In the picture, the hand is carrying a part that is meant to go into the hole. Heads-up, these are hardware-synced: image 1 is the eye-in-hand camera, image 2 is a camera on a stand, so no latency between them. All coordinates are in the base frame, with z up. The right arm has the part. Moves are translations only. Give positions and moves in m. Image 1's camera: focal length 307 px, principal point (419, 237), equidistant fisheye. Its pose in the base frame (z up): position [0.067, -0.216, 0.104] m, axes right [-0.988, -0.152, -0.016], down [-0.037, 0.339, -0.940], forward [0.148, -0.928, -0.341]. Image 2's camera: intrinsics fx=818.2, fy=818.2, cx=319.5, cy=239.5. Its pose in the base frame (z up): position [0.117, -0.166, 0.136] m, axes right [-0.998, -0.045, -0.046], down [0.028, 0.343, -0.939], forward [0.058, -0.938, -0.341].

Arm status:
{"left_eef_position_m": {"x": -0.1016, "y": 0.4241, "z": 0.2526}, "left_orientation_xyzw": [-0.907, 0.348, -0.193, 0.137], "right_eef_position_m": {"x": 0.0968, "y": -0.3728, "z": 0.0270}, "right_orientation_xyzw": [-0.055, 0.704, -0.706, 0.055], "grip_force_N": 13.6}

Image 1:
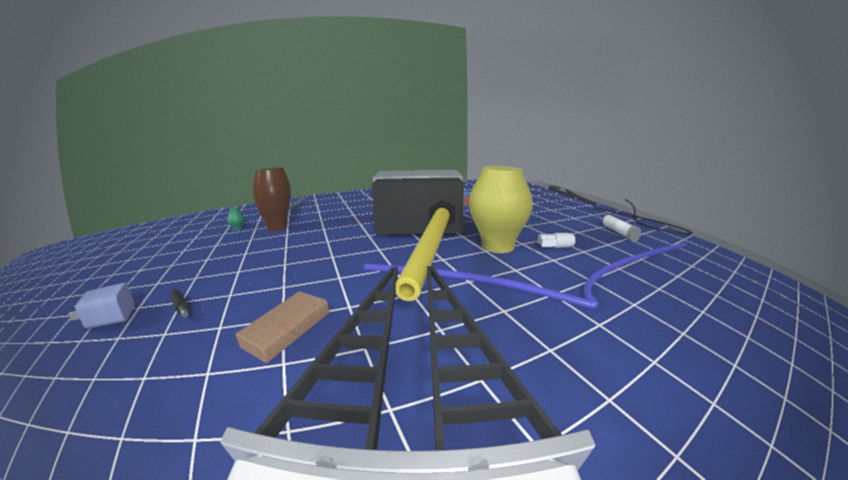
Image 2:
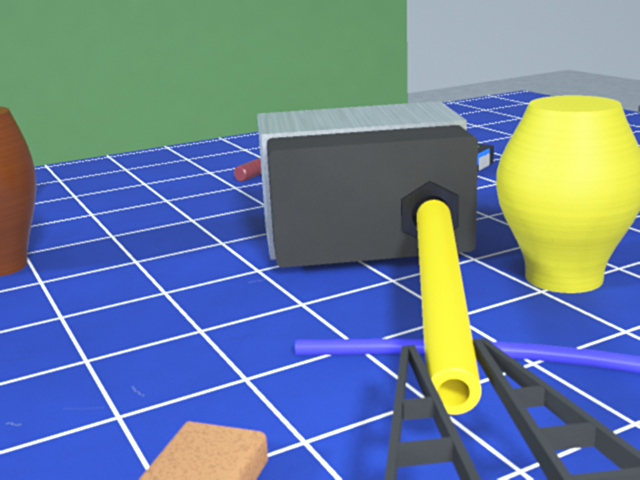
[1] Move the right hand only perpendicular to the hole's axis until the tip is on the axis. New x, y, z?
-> {"x": 0.0961, "y": -0.3729, "z": 0.0252}
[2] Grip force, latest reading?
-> 13.6 N
